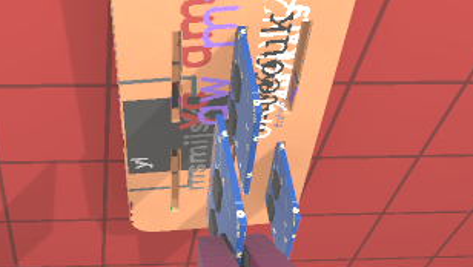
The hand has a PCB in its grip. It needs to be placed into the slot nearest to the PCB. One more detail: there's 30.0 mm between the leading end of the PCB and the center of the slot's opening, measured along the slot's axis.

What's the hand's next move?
Swing the PCB's tail end 8° further from the camera, pivoting on its leading end. Roll it 3° anticlockwise, as seen from its tail end. Move the PCB 6.5 mm to the left and 1.3 mm nearer to the camera. Then push it straight in.
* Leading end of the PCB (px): (213, 165)
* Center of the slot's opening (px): (176, 80)
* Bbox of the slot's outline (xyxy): [172, 31, 181, 121]
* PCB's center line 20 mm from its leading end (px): (225, 224)
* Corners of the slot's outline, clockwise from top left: (172, 32), (181, 31), (180, 121), (172, 121)
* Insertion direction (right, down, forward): [-0.05, -0.83, 0.56]
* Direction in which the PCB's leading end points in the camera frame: [-0.06, -0.75, 0.66]
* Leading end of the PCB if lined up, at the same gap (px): (187, 165)
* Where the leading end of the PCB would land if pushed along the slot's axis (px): (200, 79)
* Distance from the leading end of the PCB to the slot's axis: 6.6 mm
